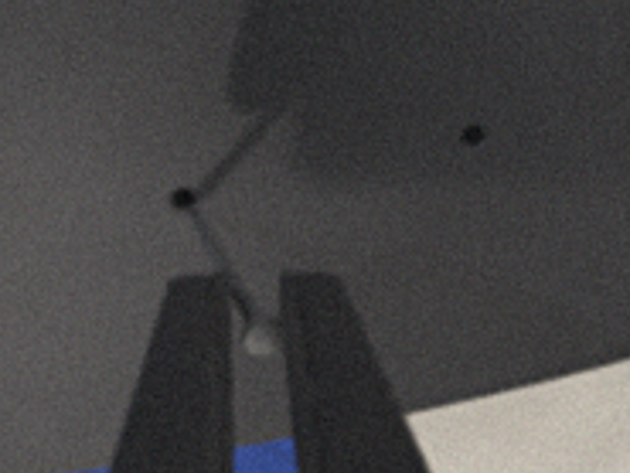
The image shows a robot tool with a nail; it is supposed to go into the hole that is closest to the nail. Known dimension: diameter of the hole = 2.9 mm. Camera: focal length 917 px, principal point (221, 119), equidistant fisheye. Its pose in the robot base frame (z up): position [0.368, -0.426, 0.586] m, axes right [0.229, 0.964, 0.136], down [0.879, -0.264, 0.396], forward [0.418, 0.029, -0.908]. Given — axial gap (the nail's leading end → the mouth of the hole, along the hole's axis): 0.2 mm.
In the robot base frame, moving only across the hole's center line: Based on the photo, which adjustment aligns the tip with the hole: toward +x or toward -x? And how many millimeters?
1.1 mm -x

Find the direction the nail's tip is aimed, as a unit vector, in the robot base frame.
[-0.02, -0.16, -0.99]

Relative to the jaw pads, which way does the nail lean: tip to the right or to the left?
Left

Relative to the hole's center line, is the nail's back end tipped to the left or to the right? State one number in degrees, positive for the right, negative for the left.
16

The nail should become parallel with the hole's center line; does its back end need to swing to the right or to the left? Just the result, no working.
Left

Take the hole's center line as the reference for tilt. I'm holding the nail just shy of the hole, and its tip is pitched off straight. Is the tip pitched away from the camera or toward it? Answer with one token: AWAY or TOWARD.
AWAY

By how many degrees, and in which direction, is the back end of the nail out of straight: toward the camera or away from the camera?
3°, toward the camera
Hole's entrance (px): (183, 200)
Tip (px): (189, 208)
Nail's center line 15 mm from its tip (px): (226, 270)
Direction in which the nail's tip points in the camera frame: [-0.29, -0.37, 0.88]
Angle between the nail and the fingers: 17 deg
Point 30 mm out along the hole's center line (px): (175, 359)
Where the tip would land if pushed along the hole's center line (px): (189, 207)
